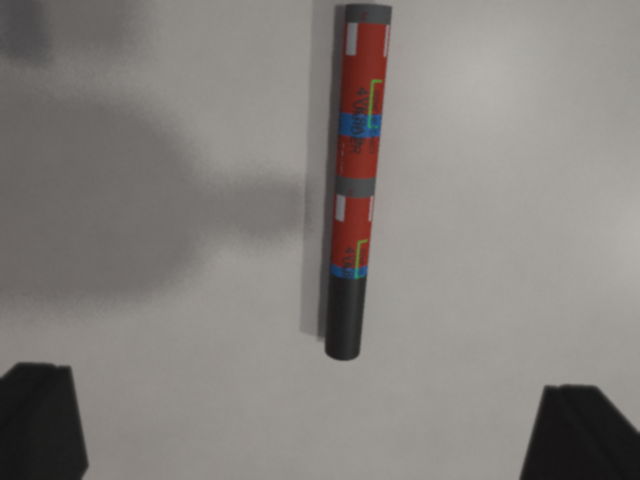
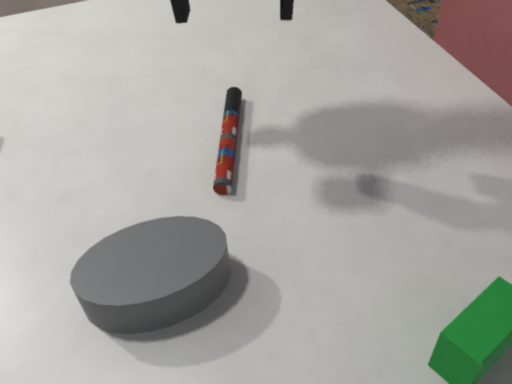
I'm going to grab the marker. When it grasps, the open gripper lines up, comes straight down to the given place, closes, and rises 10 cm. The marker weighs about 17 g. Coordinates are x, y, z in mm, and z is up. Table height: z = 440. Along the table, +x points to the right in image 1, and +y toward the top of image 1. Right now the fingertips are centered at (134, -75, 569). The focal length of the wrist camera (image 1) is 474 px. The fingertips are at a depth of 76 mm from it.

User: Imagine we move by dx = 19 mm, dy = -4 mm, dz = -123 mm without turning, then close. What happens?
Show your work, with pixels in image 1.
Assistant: Open fingertips: (275, 205) and (453, 213)
Their height above the table: 6 mm
Way in: clear.
The fingers overlap it by 10 mm from their tips.
Width at the pads: 15 mm
Once gripped, the pads press on it head-on.
Weight: about 17 g
Center of mass: (353, 202), 4 mm horizontally from the middle of where it's gripped
The pads can hold that.
Answer: It's held firmly, and lifts cleanly.
